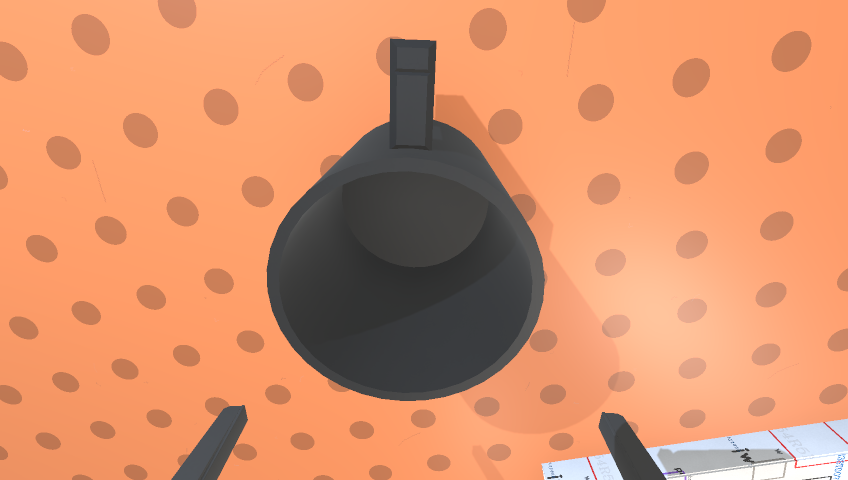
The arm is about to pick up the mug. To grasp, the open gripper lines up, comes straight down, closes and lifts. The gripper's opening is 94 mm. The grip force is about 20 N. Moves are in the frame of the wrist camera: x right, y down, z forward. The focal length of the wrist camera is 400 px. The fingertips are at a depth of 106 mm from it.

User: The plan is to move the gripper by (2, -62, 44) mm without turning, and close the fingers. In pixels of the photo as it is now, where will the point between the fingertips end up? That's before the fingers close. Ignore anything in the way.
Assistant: (428, 200)

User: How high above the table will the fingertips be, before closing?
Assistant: 51 mm

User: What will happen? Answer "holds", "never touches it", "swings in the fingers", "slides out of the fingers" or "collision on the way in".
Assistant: holds

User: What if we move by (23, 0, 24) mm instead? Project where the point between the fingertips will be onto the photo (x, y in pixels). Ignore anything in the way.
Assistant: (493, 383)

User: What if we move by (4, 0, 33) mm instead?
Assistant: (435, 374)

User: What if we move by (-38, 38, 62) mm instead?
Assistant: (333, 442)

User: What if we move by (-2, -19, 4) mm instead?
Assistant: (415, 339)

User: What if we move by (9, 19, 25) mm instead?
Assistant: (451, 440)

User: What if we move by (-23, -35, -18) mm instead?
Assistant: (317, 292)

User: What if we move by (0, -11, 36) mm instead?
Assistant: (423, 340)
